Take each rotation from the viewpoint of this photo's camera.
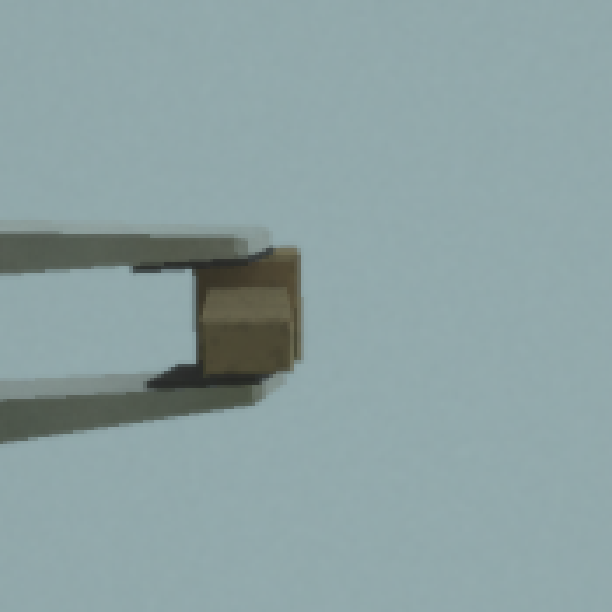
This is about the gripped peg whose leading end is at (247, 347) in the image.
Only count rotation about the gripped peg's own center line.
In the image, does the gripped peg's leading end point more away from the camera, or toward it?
Toward

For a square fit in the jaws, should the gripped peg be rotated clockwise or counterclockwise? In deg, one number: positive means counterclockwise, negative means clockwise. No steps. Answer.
5
